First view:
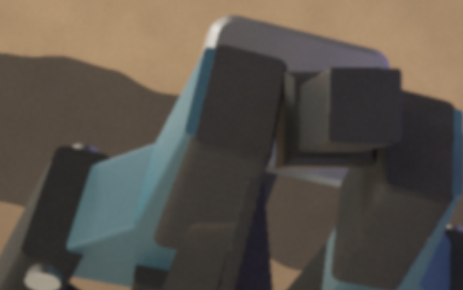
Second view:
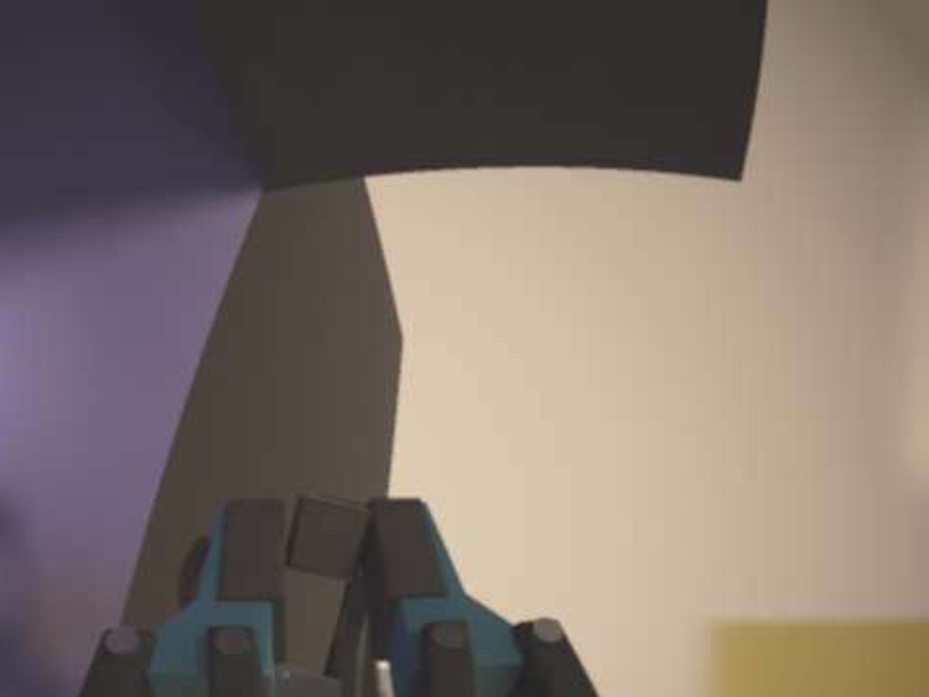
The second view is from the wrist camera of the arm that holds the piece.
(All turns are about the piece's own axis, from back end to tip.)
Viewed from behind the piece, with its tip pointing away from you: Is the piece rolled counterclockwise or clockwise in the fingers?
clockwise
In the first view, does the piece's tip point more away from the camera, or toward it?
toward
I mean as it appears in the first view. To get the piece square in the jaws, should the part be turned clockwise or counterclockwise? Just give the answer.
clockwise
